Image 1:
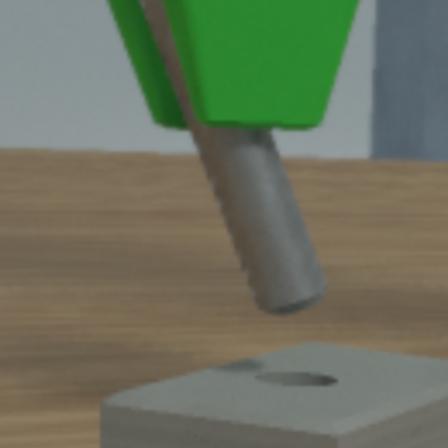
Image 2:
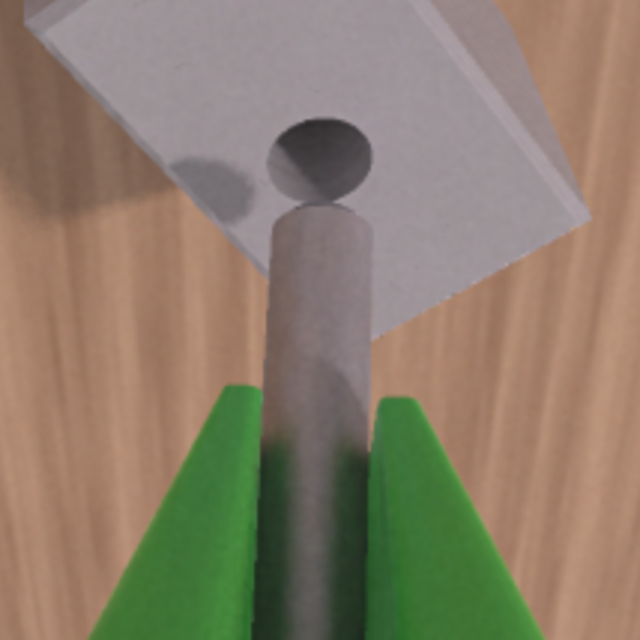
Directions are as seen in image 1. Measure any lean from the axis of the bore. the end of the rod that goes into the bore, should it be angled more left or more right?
left
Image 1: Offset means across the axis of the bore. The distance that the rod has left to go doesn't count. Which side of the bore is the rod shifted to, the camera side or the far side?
The far side, 0.9 mm.
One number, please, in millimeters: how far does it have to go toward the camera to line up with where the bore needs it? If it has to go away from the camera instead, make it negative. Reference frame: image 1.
+0.9 mm
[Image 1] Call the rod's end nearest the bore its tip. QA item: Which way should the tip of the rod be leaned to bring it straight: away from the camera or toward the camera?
The tip should be leaned 2.7° toward the camera.
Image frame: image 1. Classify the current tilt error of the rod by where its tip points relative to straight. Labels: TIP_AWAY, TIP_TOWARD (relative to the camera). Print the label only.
TIP_AWAY
